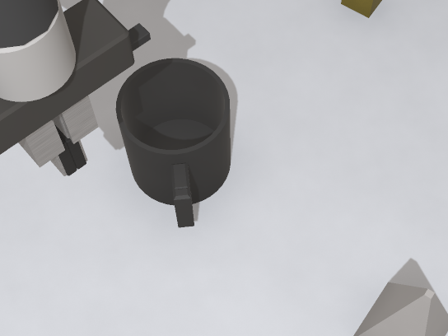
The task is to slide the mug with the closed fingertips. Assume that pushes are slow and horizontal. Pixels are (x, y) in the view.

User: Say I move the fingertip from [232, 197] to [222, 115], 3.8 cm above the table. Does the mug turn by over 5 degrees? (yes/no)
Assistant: yes
